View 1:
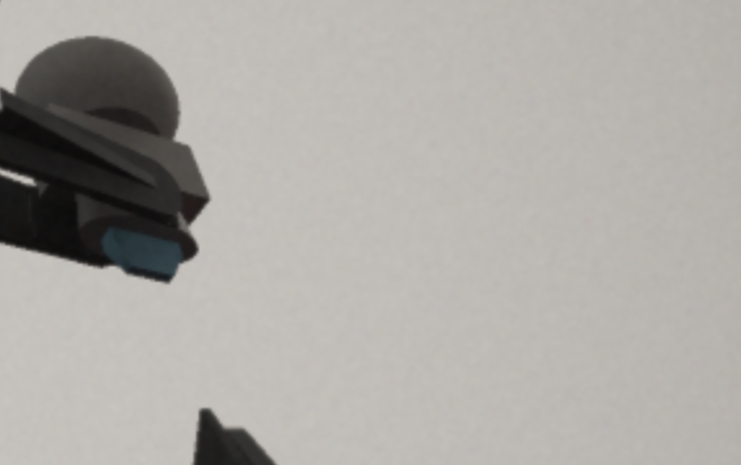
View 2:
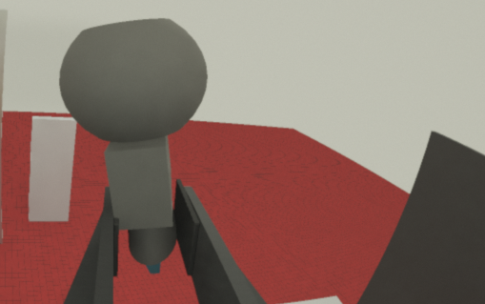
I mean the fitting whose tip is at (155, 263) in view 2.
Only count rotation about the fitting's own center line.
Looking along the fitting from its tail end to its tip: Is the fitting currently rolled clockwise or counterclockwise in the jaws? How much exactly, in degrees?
Clockwise, 7.8 degrees

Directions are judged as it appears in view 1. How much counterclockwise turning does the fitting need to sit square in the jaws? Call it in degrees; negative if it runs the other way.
-7.8
